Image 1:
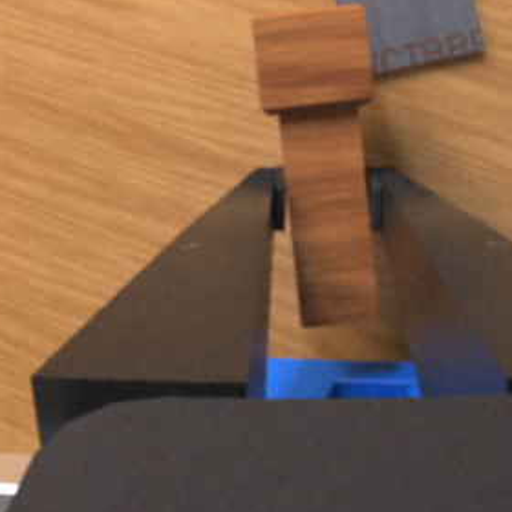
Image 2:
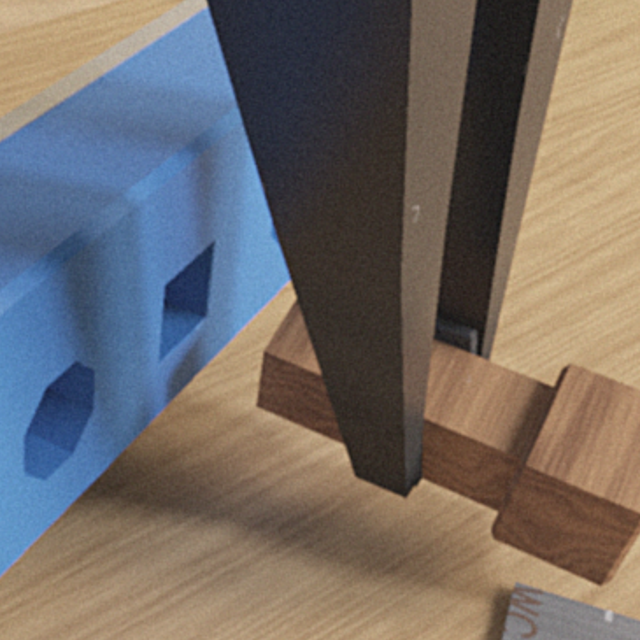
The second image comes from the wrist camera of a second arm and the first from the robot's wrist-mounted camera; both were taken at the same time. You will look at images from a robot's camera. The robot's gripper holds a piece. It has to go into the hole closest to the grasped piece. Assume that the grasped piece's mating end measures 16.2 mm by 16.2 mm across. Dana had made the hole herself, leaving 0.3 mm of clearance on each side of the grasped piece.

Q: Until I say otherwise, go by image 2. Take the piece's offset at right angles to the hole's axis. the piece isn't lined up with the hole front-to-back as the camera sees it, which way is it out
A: back, away from the camera
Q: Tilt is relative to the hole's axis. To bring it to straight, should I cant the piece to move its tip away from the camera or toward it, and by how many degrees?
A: Tip away from the camera, 6°
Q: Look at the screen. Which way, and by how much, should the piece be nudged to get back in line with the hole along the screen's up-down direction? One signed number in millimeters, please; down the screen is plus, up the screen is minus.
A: -1.3 mm
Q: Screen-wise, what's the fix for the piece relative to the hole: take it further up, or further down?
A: Take it further up on the screen.
